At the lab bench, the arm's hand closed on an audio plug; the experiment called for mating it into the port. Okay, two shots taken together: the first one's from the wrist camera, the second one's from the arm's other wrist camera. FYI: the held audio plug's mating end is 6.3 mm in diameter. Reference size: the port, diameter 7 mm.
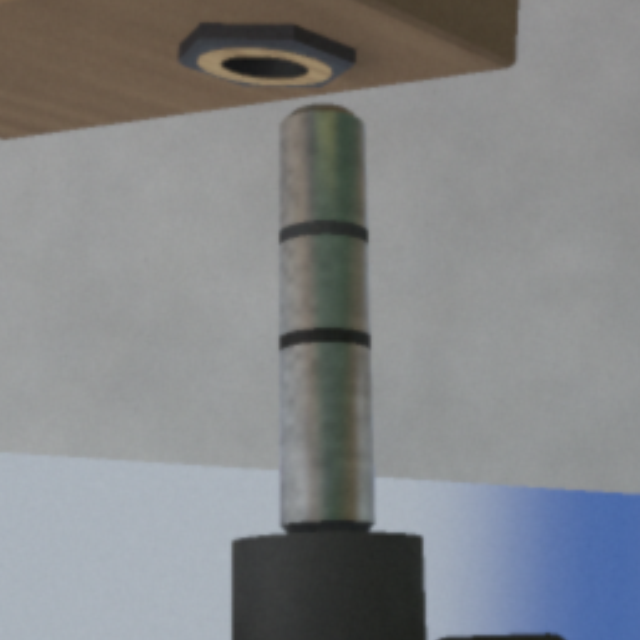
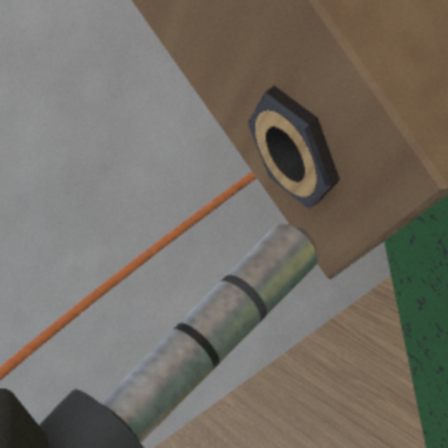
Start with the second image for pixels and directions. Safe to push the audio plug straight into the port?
No. Swing the audio plug's tail end 9 degrees toward the top of the picture and 5 degrees further from the camera, pivoting on its tip. Shift the audio plug 8.7 mm toward the top of the picture and 4.0 mm further from the camera. Then guide it straight in.
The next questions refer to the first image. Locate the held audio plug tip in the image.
[321, 115]
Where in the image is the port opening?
[265, 67]
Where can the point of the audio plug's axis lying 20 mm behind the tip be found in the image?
[325, 388]
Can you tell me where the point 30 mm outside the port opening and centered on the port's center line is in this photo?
[234, 452]
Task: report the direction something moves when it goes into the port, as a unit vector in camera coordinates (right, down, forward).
[0.06, -0.98, 0.17]
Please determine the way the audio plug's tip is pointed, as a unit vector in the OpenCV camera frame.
[-0.02, -0.95, 0.31]
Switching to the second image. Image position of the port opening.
[285, 154]
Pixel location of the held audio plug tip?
[300, 240]
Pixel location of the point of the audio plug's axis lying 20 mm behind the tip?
[176, 366]
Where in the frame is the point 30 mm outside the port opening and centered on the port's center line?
[72, 309]
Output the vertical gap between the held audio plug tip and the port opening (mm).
5.5
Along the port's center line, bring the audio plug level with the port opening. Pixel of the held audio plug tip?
[340, 211]
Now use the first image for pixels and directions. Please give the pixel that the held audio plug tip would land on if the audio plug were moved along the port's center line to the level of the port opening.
[327, 42]
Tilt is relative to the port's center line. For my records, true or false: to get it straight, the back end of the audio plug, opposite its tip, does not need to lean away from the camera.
False
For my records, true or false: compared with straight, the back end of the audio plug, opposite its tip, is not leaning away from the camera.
True
